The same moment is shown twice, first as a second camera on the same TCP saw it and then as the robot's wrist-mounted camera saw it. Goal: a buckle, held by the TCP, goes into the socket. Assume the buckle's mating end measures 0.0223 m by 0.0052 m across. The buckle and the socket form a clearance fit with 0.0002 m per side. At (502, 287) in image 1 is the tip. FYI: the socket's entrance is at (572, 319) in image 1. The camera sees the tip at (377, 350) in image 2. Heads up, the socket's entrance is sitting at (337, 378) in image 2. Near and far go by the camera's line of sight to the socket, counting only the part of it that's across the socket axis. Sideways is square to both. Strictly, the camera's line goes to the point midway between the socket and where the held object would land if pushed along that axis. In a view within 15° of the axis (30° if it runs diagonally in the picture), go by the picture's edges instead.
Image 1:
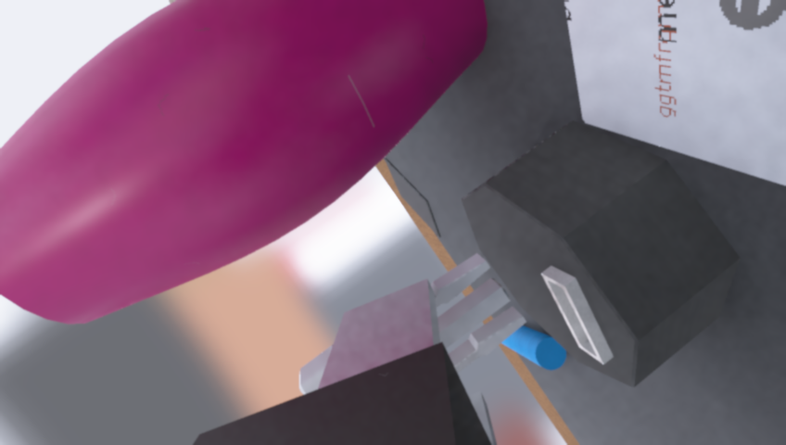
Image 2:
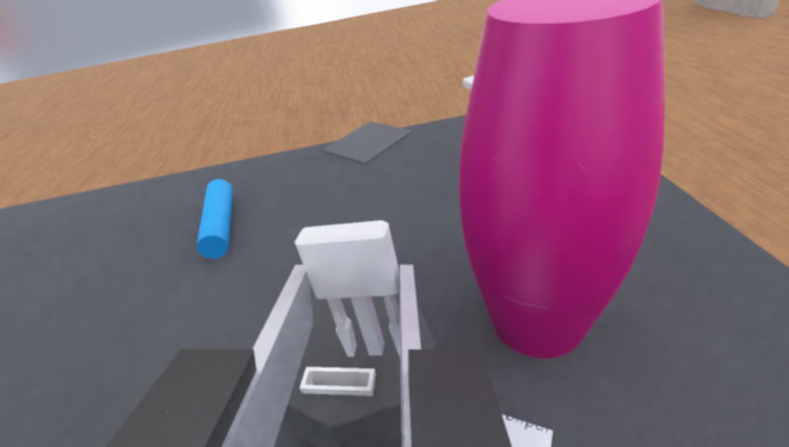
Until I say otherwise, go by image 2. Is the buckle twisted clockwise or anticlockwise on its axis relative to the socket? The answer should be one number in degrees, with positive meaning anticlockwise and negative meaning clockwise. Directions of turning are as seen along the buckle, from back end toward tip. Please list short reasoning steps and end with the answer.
Across its tip, its midline runs from (349, 350) to (406, 349)
Matched to the socket, that would run from (349, 350) to (406, 349)
So it's rolled about 0°
Answer: 0
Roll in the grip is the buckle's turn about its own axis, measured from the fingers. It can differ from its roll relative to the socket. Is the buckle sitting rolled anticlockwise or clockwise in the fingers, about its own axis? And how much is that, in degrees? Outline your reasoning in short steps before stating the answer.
Across its tip, its midline runs from (349, 350) to (406, 349)
Square in the fingers, that would run from (348, 353) to (406, 346)
So it's rolled about 8° clockwise
Answer: clockwise, 8°
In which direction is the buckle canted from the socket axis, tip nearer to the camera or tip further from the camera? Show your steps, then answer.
If it were straight, the buckle would be seen about 37° from end-on
It's seen about 43° from end-on
Its back end leans 43 - 37 = 6° further from the camera, so its tip points nearer to the camera
Answer: nearer
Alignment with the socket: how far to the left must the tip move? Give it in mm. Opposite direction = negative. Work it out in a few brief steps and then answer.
Tip at (377, 350), socket at (337, 378)
Gap along the axis ≈ 9.6 mm
Pushed straight in, it lands at (381, 366)
Its miss has a component of 46.2 px to the right
Scale that way ≈ 2.9 px/mm
Offset = 46.2 / 2.9 = 15.9 mm
Answer: 15.9
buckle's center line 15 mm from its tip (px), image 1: (450, 326)
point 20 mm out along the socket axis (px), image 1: (506, 371)
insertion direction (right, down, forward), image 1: [0.81, -0.57, 0.11]
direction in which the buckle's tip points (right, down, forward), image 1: [0.80, -0.60, 0.00]
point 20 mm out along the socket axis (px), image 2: (323, 343)
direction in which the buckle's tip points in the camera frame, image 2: [0.19, 0.84, 0.51]
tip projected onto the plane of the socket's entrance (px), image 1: (534, 263)
